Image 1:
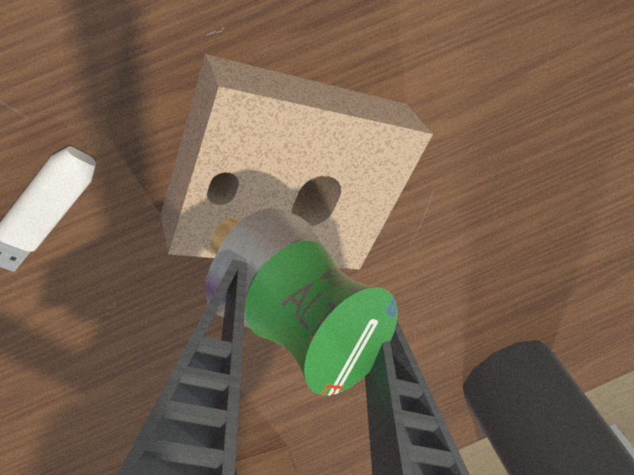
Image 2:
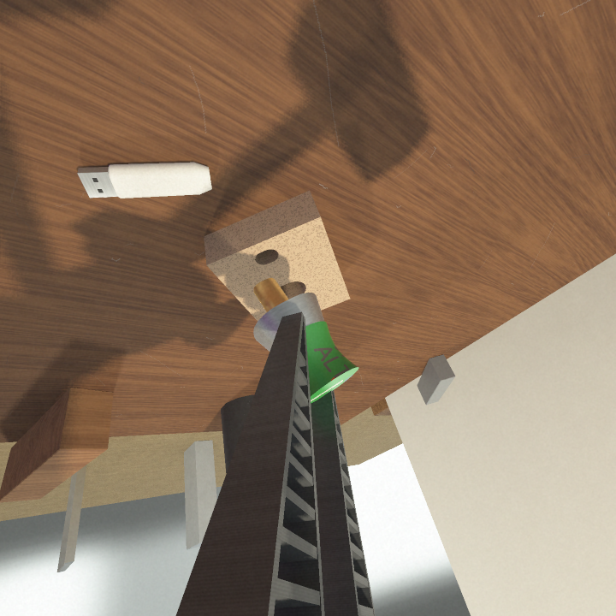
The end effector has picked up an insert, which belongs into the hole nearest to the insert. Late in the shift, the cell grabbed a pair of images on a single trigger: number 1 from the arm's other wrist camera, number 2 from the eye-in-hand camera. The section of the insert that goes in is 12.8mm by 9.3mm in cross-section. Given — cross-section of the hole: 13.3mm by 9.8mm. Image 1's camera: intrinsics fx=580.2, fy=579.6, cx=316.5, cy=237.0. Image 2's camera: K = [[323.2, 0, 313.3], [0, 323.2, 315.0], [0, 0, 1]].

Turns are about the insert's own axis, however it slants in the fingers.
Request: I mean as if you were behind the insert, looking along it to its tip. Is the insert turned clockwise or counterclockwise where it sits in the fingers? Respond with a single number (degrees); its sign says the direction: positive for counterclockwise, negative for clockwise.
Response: -10.7
